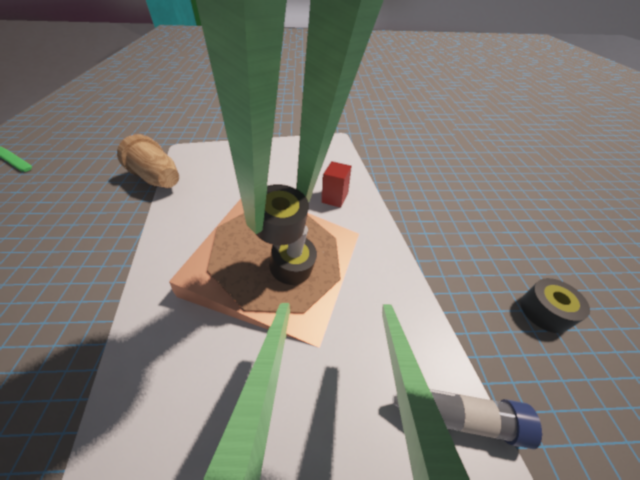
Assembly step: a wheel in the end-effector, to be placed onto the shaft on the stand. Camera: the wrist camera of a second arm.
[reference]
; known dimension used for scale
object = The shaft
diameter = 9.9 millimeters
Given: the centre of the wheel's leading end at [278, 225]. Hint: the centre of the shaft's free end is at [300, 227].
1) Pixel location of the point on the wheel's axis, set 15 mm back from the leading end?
[280, 207]

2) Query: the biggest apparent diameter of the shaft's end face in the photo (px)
13 px

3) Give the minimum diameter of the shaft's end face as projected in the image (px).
10 px

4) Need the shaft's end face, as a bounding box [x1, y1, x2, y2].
[293, 222, 306, 232]

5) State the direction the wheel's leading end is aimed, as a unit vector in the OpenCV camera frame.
[-0.18, 0.60, 0.78]

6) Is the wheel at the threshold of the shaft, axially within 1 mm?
Yes

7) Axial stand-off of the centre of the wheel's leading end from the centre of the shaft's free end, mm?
1 mm

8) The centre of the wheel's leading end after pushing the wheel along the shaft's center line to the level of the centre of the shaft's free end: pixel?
[278, 226]

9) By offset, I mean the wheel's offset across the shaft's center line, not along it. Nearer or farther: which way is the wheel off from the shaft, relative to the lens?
Nearer

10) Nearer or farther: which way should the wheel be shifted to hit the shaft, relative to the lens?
Farther

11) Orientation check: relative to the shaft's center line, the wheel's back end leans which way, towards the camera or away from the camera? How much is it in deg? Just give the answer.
Towards, 1.9°

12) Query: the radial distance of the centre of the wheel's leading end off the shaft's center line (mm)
13 mm
